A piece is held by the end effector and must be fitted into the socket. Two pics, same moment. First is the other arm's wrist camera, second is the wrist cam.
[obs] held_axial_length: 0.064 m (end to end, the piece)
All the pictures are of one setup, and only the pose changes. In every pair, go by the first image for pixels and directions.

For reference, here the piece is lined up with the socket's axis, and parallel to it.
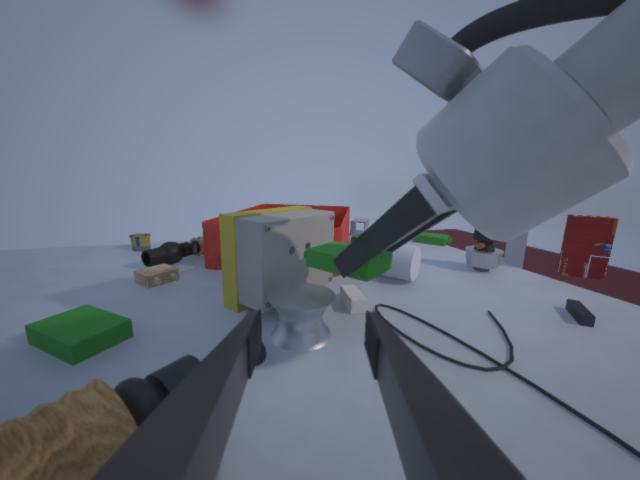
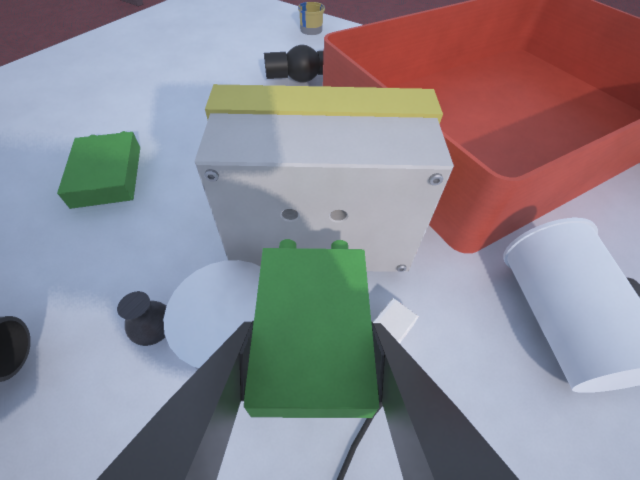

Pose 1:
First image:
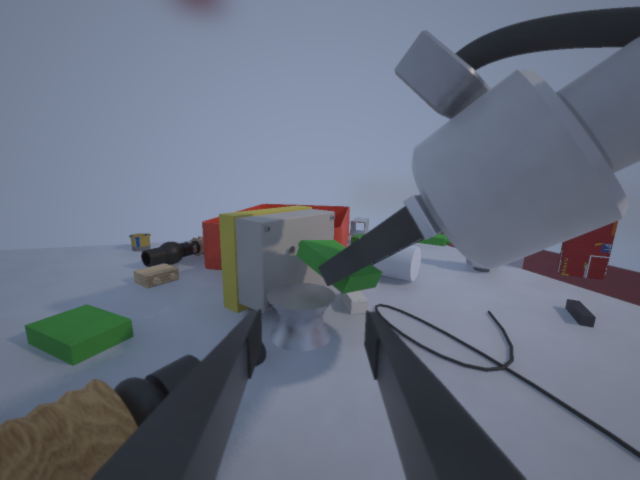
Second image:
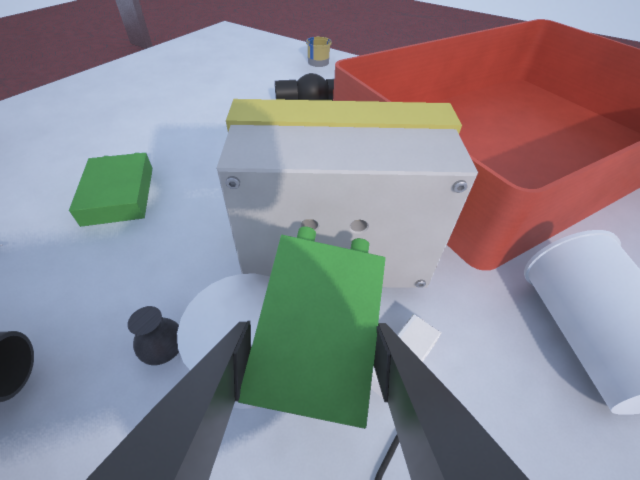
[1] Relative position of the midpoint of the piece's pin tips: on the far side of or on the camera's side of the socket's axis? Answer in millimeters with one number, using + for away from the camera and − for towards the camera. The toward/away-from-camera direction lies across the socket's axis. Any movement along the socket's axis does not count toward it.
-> -3
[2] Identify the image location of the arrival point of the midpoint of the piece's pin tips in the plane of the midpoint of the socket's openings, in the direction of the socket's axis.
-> (300, 241)
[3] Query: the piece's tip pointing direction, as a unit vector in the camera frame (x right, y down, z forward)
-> [-0.63, -0.44, 0.64]
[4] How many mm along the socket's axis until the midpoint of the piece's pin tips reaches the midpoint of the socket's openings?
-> 12 mm

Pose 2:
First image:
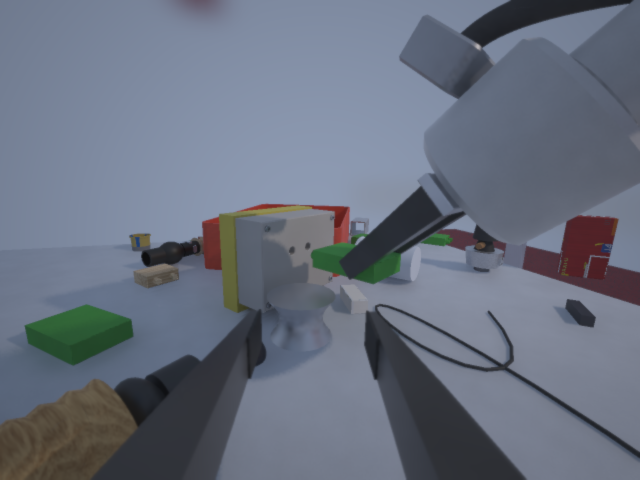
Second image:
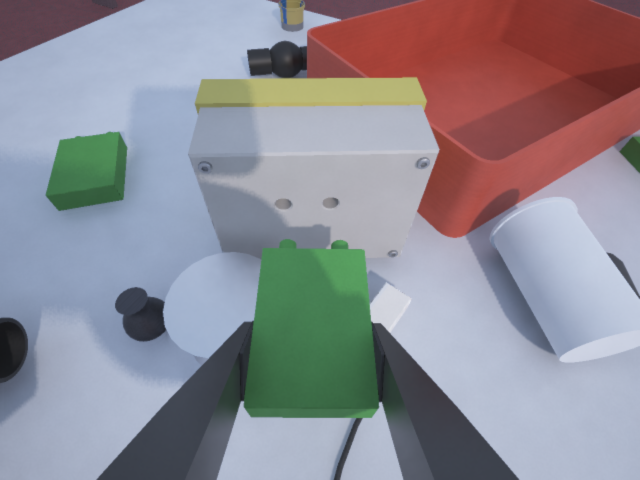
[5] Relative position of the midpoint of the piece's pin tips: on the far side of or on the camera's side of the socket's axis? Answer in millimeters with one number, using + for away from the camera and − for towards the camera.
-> +2
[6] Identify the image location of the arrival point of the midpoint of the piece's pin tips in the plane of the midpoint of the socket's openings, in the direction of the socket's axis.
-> (302, 248)
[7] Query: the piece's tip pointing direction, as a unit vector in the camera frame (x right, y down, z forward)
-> [-0.76, -0.15, 0.64]
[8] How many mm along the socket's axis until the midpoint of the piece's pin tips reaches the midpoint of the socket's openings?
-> 22 mm
